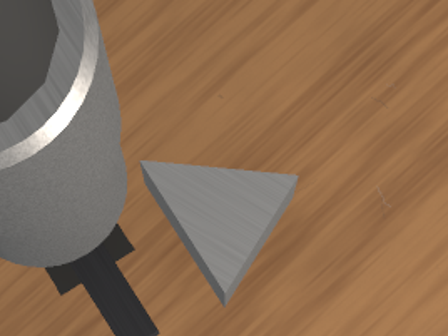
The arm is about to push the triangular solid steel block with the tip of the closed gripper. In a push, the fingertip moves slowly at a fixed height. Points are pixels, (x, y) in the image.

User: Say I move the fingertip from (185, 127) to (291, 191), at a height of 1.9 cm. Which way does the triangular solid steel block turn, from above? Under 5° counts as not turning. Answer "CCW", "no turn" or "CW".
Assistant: CW
